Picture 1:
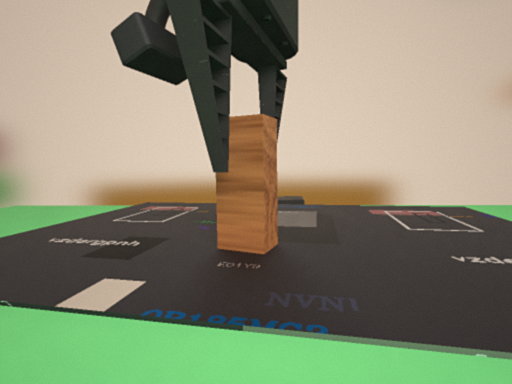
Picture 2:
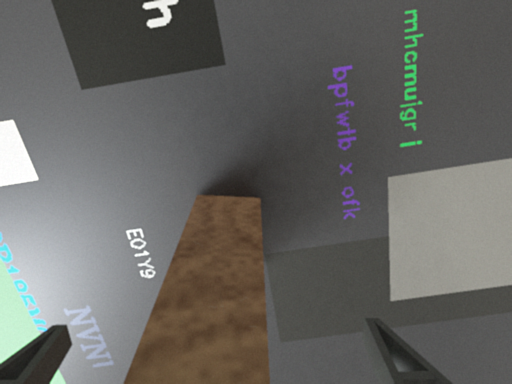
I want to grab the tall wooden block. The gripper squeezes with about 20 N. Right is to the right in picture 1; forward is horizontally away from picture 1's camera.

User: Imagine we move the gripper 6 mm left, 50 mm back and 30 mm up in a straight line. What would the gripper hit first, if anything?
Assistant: The tall wooden block
